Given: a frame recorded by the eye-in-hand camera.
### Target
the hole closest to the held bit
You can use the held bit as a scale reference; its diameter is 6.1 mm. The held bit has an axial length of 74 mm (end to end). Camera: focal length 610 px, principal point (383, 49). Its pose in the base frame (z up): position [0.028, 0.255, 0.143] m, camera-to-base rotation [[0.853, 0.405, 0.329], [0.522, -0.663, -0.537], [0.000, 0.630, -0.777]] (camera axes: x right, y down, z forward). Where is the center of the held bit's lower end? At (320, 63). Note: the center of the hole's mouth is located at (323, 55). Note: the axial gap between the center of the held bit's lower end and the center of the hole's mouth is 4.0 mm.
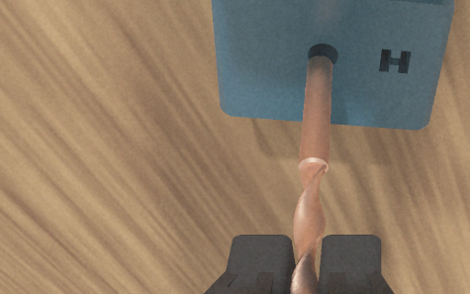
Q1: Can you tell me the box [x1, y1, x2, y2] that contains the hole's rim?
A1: [307, 43, 338, 67]

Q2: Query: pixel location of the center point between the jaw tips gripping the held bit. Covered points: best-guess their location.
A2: (310, 262)

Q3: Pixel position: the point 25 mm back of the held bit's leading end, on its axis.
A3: (315, 139)

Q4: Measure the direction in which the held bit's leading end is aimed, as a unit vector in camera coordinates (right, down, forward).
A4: [-0.04, -0.63, 0.78]

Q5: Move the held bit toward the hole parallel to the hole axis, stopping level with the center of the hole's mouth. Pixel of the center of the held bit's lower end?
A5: (321, 53)

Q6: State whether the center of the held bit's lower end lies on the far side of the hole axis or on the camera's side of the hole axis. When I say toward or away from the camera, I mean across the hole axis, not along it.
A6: Camera's side

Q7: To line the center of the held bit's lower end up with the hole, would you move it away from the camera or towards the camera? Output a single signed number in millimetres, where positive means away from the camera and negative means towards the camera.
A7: 0.6

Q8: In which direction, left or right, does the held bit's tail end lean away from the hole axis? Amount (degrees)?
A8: 2.1° right

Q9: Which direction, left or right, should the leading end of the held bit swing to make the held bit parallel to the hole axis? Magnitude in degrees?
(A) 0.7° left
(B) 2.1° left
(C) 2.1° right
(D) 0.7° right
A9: C

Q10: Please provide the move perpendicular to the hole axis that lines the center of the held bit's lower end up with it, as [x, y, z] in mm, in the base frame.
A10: [0.7, -0.4, 0.0]

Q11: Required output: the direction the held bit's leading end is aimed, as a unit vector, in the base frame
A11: [-0.03, -0.02, -1.00]

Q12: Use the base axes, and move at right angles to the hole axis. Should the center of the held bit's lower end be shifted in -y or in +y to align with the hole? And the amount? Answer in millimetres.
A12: 0.4 mm -y

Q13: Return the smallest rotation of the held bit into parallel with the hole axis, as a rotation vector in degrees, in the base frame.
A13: [1, -2, 0]

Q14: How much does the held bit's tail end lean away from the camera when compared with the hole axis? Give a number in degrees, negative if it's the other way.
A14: -0.4
